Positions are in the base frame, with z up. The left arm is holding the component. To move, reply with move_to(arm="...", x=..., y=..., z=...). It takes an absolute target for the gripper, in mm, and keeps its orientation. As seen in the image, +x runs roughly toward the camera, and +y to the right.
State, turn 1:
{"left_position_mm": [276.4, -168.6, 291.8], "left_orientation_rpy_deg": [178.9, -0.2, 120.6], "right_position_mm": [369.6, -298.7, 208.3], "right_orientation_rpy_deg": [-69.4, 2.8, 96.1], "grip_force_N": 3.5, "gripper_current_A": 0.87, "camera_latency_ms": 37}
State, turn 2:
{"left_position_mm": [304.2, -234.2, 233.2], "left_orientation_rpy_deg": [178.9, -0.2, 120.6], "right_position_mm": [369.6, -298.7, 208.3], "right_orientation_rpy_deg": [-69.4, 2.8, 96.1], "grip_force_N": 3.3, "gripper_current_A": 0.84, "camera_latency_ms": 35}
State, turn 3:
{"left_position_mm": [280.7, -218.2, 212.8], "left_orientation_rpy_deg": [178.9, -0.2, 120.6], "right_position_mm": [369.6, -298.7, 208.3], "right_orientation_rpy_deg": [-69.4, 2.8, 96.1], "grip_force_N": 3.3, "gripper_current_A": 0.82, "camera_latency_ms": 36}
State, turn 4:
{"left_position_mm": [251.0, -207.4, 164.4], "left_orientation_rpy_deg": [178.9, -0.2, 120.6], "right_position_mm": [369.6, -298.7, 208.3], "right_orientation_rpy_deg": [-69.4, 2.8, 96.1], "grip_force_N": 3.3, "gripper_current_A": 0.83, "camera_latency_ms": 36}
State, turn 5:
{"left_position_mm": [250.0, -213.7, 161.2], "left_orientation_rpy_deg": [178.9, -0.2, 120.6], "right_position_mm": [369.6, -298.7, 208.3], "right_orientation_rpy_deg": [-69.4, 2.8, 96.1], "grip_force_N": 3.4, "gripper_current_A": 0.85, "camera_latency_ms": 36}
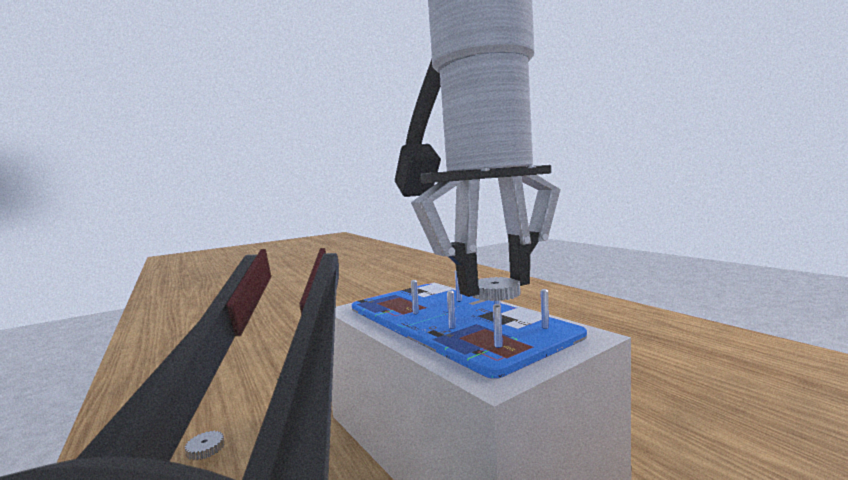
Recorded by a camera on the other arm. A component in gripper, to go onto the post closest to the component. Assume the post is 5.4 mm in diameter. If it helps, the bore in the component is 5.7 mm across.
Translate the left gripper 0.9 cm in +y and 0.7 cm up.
move_to(arm="left", x=250.0, y=-204.7, z=168.2)

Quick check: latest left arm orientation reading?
[178.9, -0.2, 120.6]
